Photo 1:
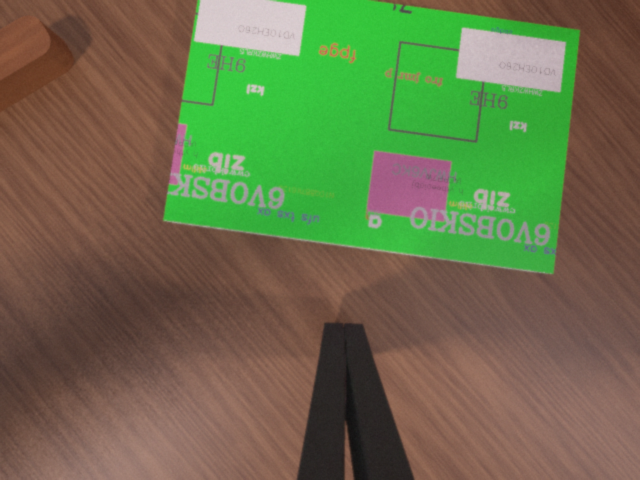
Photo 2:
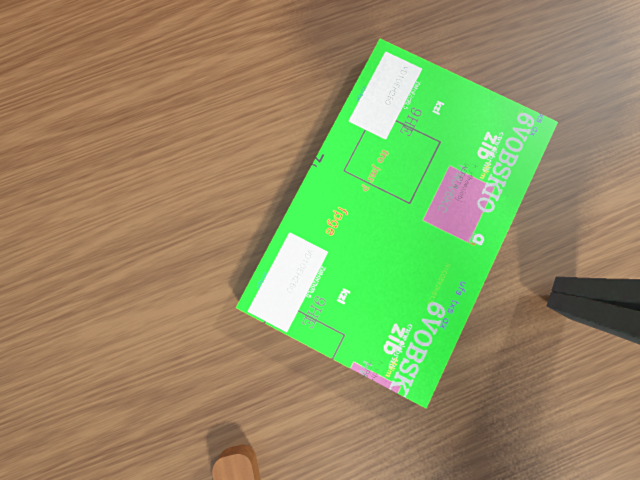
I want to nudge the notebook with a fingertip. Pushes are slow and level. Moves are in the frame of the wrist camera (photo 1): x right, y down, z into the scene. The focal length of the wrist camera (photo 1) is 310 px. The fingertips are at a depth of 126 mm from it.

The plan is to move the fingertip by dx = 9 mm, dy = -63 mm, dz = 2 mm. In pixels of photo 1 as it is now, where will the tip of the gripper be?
(364, 189)

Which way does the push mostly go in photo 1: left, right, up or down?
up

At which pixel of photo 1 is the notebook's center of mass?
(372, 130)

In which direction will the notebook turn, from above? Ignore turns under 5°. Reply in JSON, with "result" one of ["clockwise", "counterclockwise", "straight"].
{"result": "straight"}

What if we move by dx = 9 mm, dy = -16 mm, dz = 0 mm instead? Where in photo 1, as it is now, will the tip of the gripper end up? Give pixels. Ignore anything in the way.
(363, 303)
